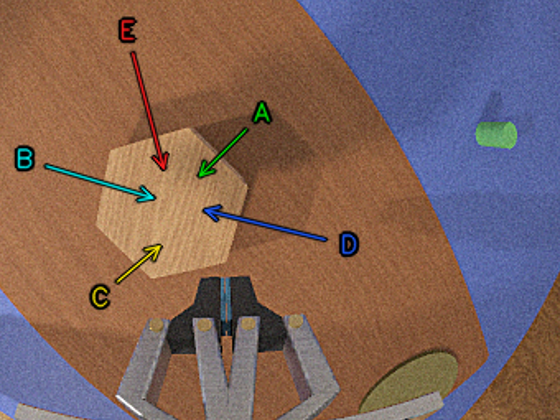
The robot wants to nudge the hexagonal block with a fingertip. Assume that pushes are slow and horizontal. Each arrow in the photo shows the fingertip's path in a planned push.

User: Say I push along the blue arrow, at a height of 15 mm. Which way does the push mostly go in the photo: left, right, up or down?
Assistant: left

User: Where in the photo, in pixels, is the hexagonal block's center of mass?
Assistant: (172, 201)

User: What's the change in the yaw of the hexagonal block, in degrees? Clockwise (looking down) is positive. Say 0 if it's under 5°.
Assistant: 0
